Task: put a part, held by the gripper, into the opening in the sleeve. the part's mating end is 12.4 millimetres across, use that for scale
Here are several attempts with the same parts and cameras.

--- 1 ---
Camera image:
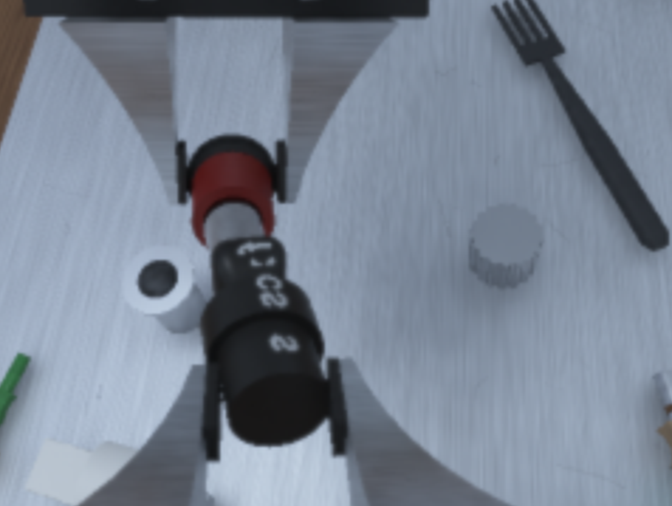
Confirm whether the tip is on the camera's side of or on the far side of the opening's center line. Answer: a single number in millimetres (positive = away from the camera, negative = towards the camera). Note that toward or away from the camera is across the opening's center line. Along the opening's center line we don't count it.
-5.1
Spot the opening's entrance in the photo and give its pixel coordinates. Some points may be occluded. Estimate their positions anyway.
x=233, y=222
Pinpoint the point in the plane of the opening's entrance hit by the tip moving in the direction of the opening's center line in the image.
x=231, y=203
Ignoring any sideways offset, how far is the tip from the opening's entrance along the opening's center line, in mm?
9.1 mm

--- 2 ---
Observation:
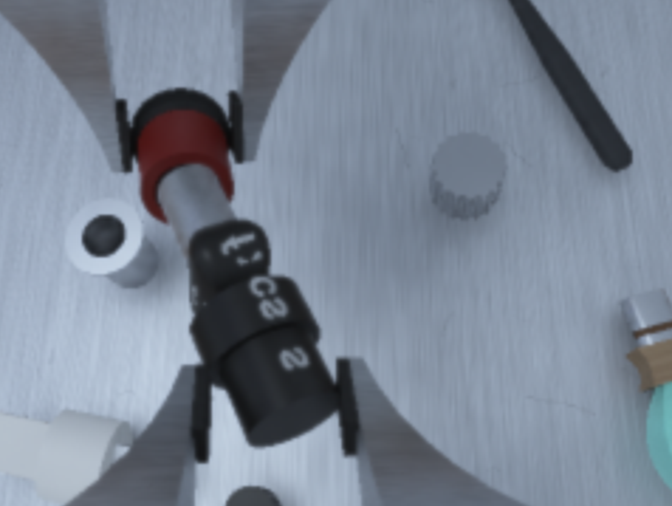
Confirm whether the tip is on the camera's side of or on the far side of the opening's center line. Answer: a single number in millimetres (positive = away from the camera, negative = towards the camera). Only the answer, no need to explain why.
-3.6
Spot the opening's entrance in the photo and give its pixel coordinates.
x=187, y=191
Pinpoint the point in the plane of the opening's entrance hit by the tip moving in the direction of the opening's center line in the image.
x=185, y=177
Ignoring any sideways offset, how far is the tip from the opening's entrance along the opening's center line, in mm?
2.6 mm

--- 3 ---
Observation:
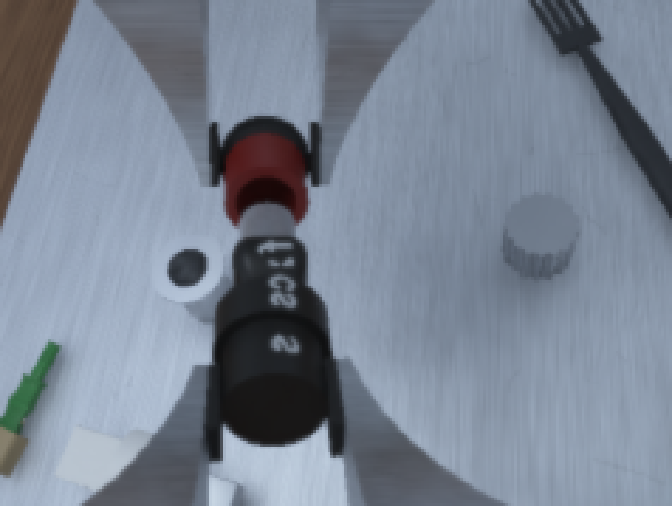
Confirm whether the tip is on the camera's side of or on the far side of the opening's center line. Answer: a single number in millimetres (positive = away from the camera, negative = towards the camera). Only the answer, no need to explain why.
0.0
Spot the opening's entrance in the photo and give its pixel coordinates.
x=266, y=203
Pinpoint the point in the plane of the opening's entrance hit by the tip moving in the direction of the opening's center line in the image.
x=266, y=203
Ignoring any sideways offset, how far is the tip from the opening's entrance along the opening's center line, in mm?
9.1 mm

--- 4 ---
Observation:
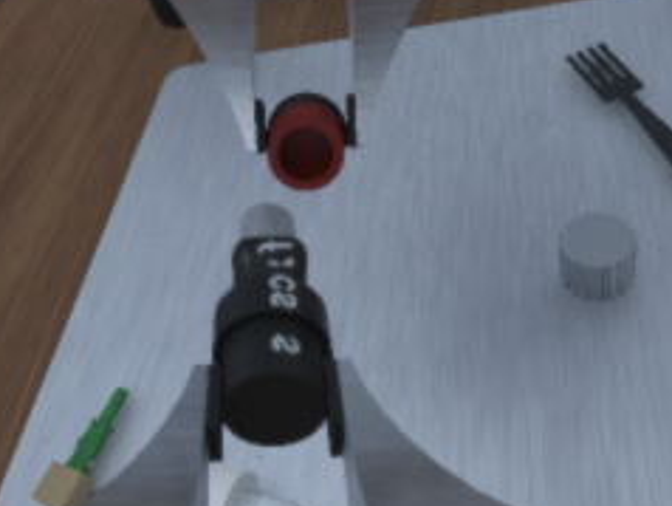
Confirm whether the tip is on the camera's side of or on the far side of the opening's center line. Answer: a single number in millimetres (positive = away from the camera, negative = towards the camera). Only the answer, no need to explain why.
9.1
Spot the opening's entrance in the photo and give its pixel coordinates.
x=305, y=154
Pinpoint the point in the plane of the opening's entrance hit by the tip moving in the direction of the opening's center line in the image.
x=273, y=185
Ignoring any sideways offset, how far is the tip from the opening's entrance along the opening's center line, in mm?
Can't tell exactly from this far: about 16 to 36 mm. A closer look would settle it.

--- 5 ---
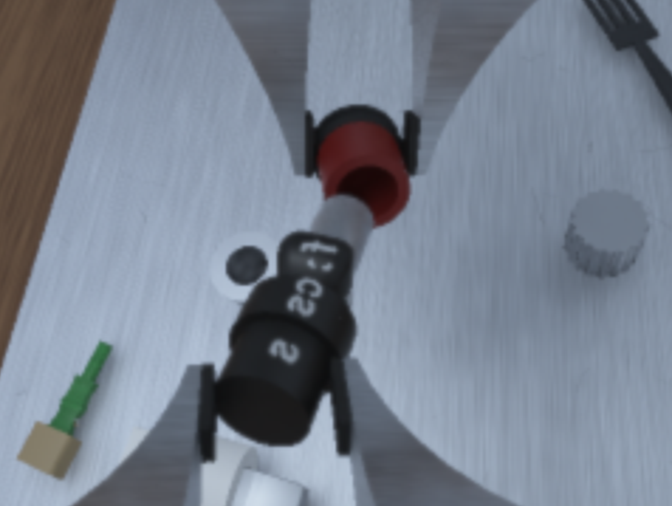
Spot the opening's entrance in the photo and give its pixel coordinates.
x=367, y=193
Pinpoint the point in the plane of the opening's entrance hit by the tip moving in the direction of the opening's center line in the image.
x=341, y=197
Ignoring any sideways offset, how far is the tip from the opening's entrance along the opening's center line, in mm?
8.6 mm

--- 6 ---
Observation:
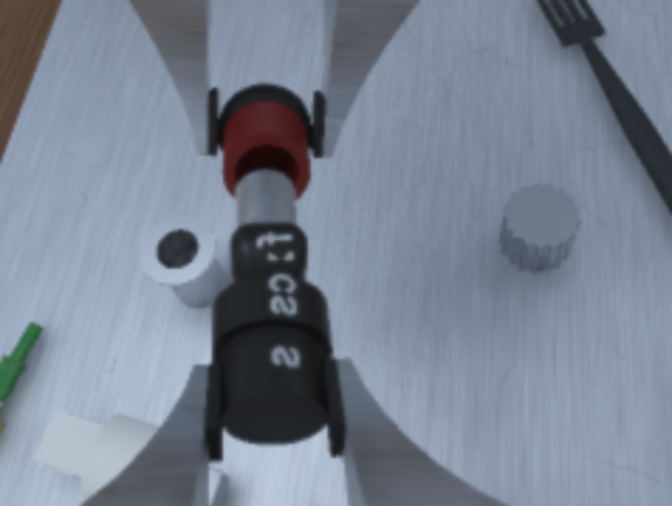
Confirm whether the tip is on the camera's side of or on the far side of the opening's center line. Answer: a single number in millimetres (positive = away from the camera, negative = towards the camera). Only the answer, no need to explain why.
0.0
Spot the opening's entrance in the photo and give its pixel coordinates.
x=266, y=173
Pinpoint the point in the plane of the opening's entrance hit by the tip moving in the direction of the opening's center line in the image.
x=264, y=173
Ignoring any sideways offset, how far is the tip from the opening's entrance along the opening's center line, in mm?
7.4 mm

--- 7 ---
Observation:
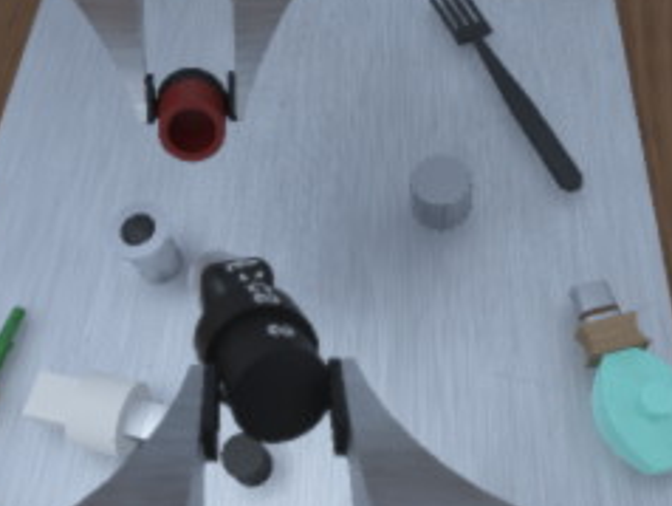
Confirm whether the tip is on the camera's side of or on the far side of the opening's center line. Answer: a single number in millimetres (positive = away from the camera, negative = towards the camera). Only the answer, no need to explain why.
8.9
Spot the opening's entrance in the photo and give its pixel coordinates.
x=191, y=131
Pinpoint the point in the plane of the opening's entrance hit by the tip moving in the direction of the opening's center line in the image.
x=210, y=159
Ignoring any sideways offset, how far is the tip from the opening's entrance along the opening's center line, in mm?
60.2 mm
